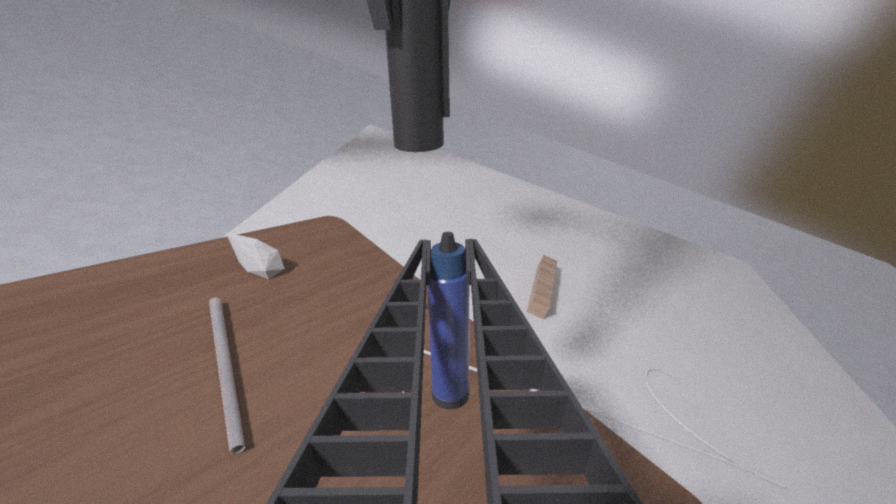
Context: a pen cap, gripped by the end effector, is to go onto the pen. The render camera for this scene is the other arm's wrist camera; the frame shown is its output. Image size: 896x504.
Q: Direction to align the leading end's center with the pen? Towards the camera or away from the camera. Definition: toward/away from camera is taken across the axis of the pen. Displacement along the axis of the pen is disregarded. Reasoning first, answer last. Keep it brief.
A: Leading end at [419, 145], pen at [447, 233]
Gap along the axis ≈ 27.8 mm
Pushed straight on, it lands at [422, 217]
Its miss has a component of 17.1 px away from the camera
Scale that way ≈ 1.11 px/mm
Offset = 17.1 / 1.11 = 15.4 mm
Answer: Towards

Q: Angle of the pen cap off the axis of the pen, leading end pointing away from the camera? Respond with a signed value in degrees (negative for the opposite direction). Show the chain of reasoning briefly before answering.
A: If it were straight, the pen cap would be seen about 76° from end-on
It's seen about 75° from end-on
Its back end leans 76 - 75 = 1° towards the camera, so its leading end points away from the camera
Answer: 1

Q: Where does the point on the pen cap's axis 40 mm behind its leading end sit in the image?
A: [412, 18]

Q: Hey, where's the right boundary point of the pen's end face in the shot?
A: [453, 233]

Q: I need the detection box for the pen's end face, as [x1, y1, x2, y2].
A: [442, 231, 453, 236]

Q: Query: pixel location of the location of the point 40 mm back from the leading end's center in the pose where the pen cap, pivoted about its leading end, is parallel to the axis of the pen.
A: [413, 18]

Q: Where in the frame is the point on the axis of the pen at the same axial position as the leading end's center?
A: [446, 156]
